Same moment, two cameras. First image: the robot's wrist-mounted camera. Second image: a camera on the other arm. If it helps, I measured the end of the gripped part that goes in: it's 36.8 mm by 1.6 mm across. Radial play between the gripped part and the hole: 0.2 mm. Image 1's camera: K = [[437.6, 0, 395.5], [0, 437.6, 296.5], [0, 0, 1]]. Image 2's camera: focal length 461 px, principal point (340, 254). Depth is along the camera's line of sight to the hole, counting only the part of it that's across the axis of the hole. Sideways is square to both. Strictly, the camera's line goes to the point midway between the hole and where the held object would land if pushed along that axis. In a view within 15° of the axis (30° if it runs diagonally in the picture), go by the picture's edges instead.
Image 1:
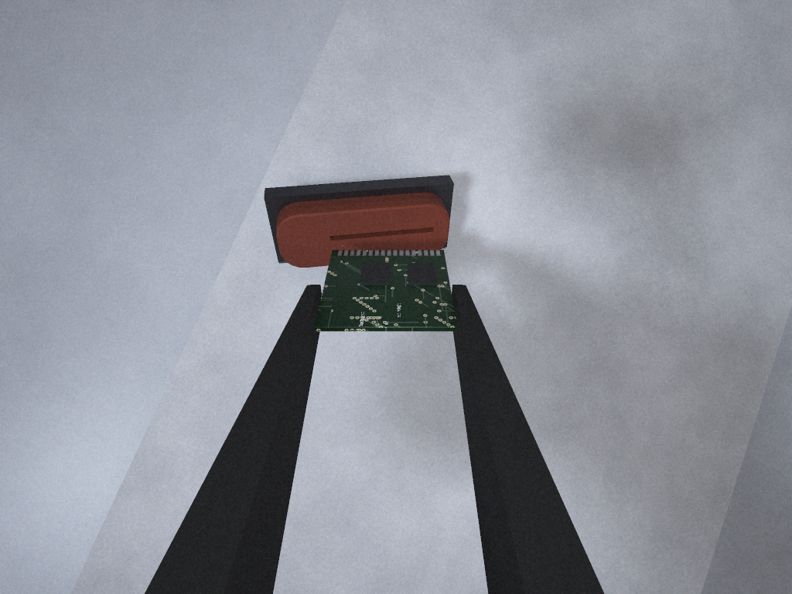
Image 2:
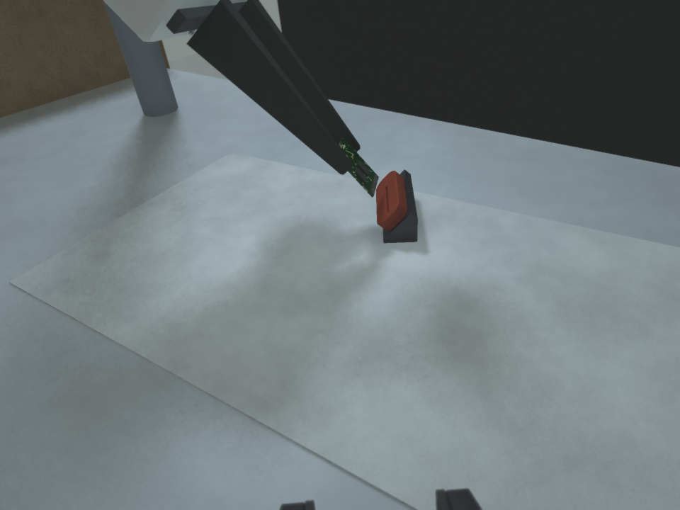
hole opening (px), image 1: (382, 233)
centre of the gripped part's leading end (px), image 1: (388, 251)
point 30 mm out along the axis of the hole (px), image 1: (396, 290)
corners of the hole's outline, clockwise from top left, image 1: (329, 236), (433, 227), (433, 231), (330, 240)
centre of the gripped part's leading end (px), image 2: (375, 186)
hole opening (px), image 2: (387, 198)
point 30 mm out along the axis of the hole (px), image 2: (355, 175)
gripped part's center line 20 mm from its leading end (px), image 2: (357, 166)
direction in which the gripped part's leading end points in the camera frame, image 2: [0.68, 0.68, 0.27]
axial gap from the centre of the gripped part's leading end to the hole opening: 1.31 cm
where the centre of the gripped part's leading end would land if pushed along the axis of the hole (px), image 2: (389, 197)
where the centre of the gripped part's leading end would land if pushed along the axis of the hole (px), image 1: (382, 229)

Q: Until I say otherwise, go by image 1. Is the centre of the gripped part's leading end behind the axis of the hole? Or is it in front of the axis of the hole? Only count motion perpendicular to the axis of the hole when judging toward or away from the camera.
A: in front

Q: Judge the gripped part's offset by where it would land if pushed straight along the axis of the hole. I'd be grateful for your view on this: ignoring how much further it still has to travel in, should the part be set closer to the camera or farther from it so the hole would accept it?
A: farther

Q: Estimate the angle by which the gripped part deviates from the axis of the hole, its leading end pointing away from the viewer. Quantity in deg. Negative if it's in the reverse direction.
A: 9

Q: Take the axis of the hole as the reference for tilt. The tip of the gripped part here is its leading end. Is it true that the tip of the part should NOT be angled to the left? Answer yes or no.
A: no

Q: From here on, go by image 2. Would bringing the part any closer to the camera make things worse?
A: Yes

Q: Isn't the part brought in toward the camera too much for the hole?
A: Yes
